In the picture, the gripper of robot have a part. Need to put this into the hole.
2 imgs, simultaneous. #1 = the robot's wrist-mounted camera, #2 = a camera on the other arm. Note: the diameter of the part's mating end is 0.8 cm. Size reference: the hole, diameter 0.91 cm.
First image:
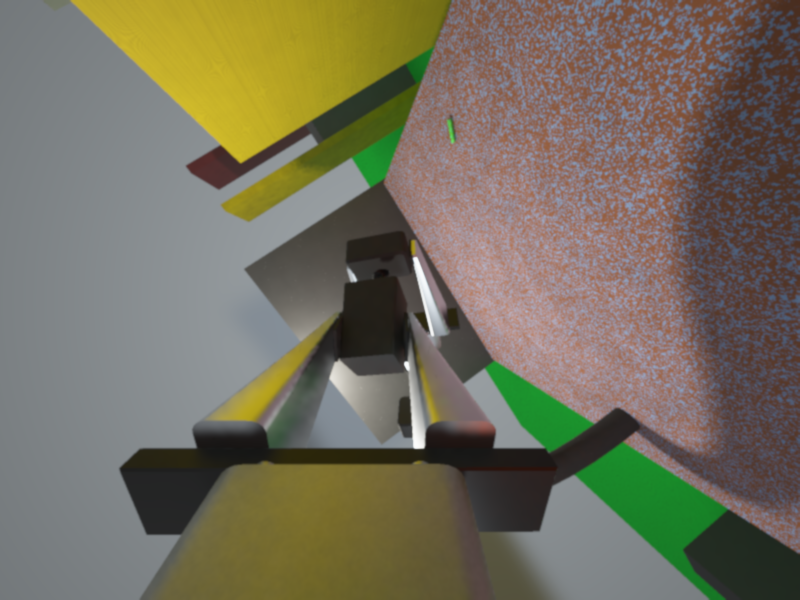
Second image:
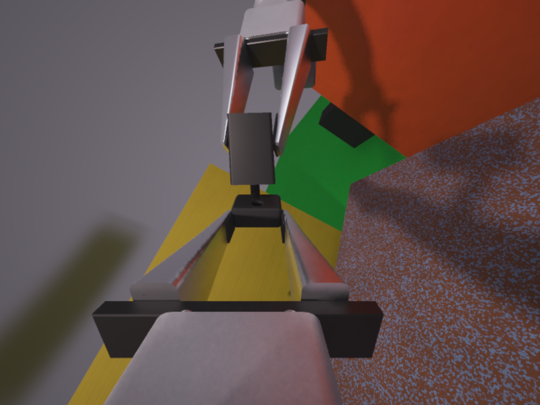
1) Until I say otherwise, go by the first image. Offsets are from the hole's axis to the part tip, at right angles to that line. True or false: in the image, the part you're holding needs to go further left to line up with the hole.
False

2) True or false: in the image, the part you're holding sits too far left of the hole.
True

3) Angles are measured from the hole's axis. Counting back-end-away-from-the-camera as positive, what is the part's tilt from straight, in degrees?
-5 degrees

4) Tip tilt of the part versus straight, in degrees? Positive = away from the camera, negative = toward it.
+5°

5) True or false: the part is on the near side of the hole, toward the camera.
True

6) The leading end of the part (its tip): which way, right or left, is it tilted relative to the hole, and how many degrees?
Right, 3°
